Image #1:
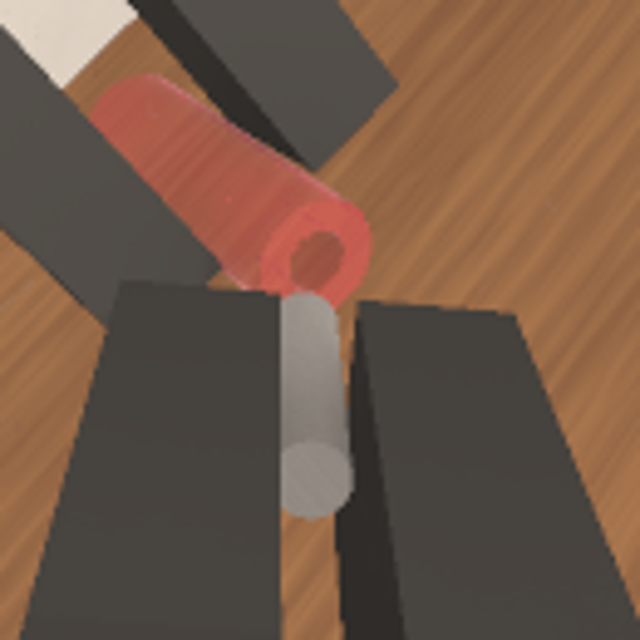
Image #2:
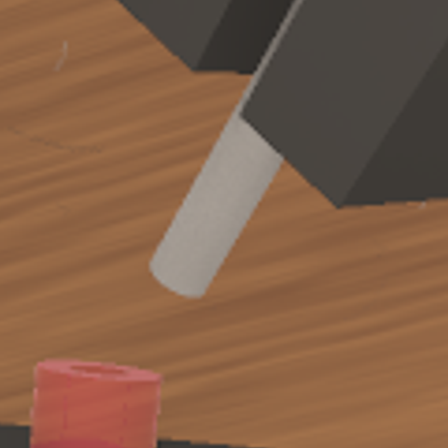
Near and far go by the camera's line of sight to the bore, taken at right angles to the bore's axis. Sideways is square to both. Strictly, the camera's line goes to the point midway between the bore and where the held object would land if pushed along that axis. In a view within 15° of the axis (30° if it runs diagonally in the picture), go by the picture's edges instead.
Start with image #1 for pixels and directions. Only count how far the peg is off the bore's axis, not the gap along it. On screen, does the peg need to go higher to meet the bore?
Yes
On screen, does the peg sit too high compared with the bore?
No
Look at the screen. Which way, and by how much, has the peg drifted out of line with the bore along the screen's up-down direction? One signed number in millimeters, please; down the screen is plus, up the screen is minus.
+5.3 mm
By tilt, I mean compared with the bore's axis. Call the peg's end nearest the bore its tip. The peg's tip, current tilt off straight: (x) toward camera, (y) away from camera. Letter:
y
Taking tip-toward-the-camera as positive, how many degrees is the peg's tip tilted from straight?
-31 degrees
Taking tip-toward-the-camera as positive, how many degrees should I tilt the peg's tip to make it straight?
31 degrees
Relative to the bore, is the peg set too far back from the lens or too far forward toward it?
Too far forward toward the lens, 6.1 mm.
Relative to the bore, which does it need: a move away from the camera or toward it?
away
